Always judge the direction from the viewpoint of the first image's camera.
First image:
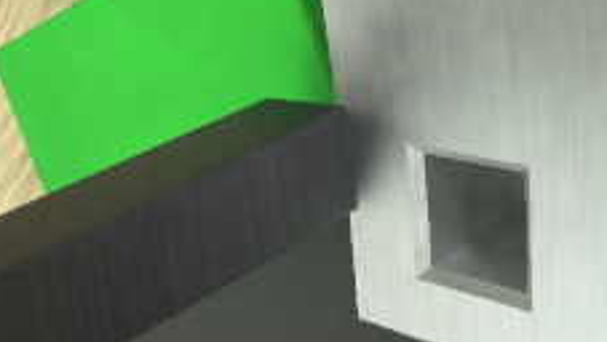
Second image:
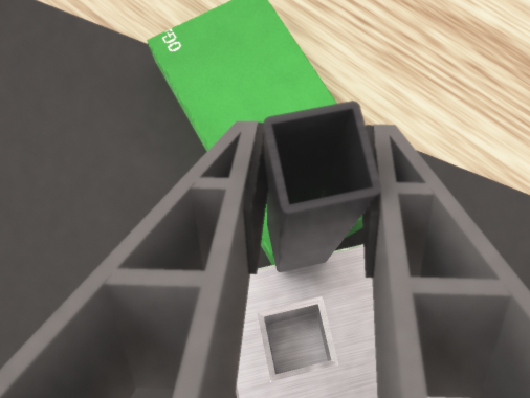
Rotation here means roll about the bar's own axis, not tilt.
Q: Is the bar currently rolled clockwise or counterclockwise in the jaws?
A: counterclockwise

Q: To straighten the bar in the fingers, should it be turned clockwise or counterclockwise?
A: clockwise

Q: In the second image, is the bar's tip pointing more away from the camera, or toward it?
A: away
